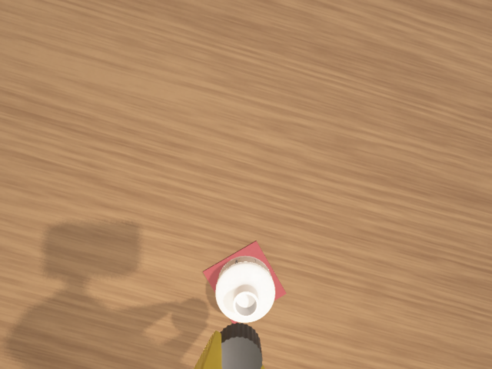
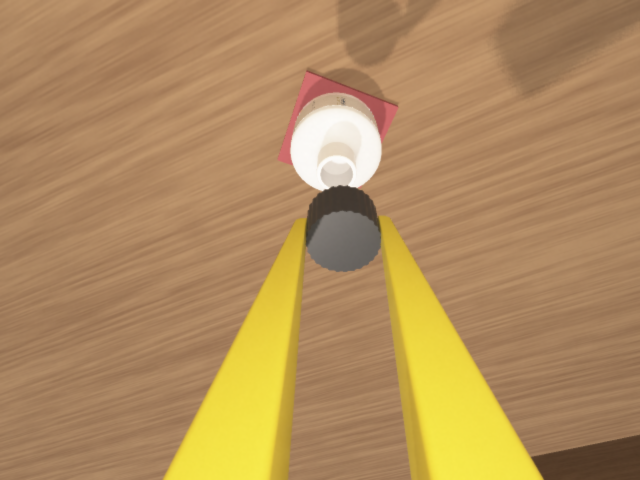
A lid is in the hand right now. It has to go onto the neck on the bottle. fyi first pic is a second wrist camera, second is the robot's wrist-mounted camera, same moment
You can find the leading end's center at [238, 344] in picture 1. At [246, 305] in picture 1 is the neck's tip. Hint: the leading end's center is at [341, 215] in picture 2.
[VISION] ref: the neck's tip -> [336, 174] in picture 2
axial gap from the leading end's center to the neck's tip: 42.6 mm
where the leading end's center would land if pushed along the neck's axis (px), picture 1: [238, 311]
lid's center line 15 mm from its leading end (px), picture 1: [238, 360]

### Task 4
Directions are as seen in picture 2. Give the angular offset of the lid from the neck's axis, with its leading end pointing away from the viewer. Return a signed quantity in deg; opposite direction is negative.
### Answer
0
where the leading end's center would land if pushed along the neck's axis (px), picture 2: [339, 161]

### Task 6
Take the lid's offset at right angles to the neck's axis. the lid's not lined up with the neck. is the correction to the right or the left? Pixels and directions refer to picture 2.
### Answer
to the left

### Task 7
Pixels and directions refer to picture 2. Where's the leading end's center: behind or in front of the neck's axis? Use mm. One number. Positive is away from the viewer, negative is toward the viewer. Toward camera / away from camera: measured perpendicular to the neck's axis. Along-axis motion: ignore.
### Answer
-6.1

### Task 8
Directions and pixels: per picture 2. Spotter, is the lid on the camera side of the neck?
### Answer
Yes
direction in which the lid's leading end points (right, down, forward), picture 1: [-0.04, 0.01, 1.00]
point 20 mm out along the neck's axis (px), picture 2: [337, 198]
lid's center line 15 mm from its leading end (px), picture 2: [343, 242]
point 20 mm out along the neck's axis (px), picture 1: [246, 318]

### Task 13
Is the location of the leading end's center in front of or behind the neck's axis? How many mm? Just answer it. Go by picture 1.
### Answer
behind, 3.8 mm
